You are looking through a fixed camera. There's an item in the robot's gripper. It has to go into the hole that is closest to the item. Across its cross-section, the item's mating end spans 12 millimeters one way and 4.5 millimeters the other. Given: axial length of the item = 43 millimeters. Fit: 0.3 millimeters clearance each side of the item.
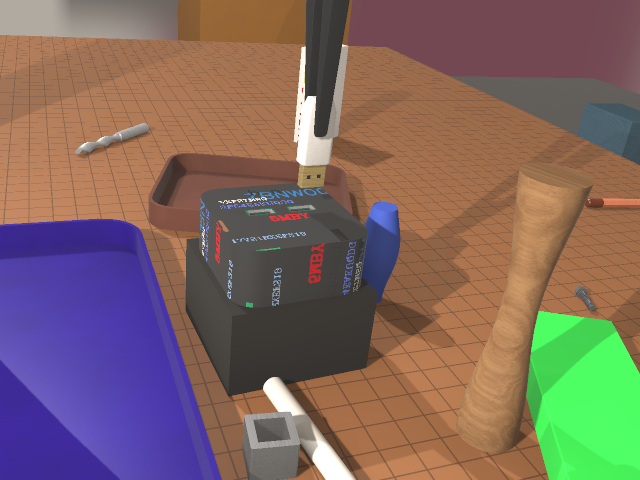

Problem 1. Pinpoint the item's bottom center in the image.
[310, 185]
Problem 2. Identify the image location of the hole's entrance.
[301, 208]
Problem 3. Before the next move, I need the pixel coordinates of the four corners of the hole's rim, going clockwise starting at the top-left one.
[287, 207], [311, 205], [315, 209], [291, 211]
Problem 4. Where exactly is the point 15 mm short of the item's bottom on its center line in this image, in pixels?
[313, 156]
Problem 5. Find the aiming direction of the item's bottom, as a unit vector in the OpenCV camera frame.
[-0.11, 0.88, 0.46]
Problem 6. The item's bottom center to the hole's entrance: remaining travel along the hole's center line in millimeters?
11.2 mm
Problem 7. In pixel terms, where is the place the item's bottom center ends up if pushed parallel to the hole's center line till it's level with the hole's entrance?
[308, 207]
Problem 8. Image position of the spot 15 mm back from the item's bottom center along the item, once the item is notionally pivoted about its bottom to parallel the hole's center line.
[313, 156]
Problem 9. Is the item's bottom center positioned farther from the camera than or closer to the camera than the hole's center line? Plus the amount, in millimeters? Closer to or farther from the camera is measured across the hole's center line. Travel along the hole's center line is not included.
1.8 mm farther
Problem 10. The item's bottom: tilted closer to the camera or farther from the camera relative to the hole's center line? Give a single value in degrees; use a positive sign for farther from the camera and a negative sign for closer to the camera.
1
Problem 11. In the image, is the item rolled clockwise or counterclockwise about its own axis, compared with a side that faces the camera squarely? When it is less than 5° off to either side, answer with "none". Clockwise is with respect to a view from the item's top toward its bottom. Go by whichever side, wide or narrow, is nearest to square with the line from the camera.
Counterclockwise
